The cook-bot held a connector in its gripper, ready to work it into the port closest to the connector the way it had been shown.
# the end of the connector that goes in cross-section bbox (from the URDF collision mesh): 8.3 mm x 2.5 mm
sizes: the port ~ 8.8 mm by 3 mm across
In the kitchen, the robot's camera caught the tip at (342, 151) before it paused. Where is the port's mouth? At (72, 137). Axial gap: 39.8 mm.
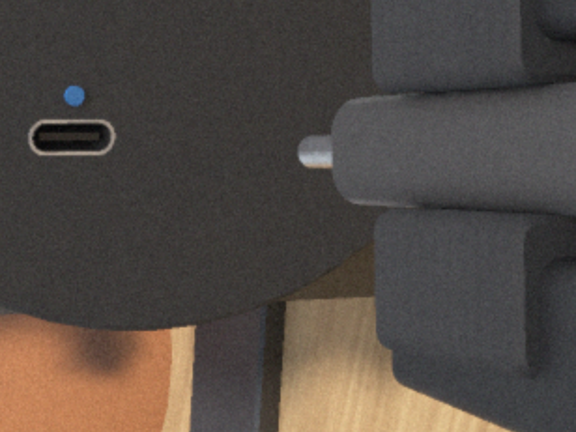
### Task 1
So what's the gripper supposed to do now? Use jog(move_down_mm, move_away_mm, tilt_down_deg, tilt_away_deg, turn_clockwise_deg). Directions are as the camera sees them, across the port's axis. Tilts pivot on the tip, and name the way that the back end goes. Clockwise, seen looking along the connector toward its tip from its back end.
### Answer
jog(5.7, -5.6, 8, 2, 0)
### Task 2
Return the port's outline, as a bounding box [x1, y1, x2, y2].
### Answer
[32, 122, 111, 152]
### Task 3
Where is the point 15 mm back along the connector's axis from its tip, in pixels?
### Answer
(461, 150)
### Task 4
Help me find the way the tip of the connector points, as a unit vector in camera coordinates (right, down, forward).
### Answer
[-0.33, 0.02, 0.94]
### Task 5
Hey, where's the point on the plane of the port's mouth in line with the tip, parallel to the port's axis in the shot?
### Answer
(135, 98)
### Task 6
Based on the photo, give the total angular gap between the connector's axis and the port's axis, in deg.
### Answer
8
